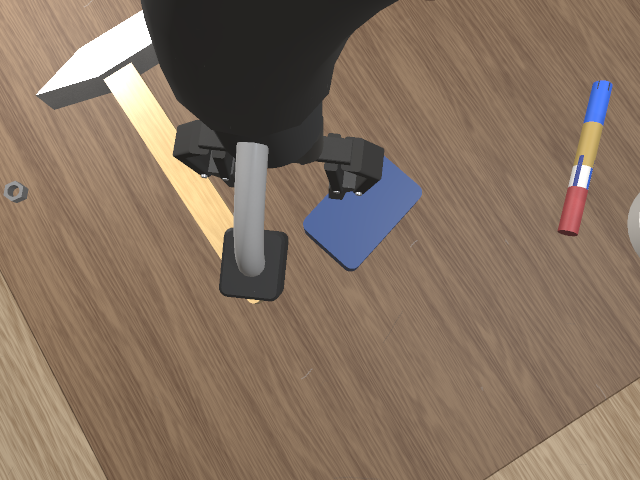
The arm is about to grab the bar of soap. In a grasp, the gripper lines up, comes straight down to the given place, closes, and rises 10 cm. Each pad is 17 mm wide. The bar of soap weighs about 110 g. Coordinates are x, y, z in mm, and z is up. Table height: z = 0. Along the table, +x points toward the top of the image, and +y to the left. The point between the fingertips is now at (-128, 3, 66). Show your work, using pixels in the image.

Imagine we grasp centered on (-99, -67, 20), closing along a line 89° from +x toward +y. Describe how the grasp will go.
Open fingertips: (336, 162) and (412, 163)
Their height above the table: 20 mm
Way in: clear.
The fingers overlap it by 6 mm from their tips.
They meet a corner or a slope.
That's too steep for friction to hold.
Answer: It slips out as the fingers close.
